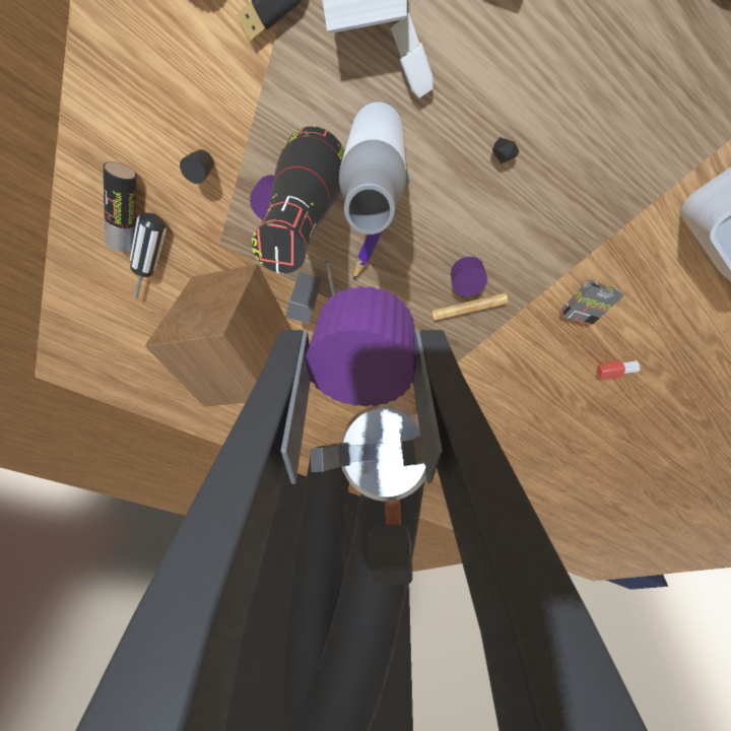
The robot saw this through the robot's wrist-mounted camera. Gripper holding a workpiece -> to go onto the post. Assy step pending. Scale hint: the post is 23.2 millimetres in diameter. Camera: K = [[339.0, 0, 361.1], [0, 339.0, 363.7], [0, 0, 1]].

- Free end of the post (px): (369, 211)
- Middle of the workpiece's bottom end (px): (366, 327)
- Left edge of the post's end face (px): (345, 208)
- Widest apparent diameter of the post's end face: 49 px
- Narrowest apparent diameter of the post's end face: 48 px
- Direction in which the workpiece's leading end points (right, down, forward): [0.10, -0.71, 0.70]
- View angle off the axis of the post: 24 degrees
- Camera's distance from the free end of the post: 17.0 cm
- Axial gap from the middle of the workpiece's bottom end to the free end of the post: 77 mm
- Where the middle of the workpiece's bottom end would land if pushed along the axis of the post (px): (374, 215)

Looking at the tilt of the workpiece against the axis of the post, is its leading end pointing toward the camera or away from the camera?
Away

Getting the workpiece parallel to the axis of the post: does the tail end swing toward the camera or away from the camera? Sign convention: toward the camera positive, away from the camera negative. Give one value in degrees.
-3

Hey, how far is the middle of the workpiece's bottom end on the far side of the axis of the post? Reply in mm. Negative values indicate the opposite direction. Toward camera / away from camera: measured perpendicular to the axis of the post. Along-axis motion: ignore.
2

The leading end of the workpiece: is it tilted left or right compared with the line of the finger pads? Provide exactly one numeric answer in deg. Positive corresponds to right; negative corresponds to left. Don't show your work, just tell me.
6
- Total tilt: 4 degrees
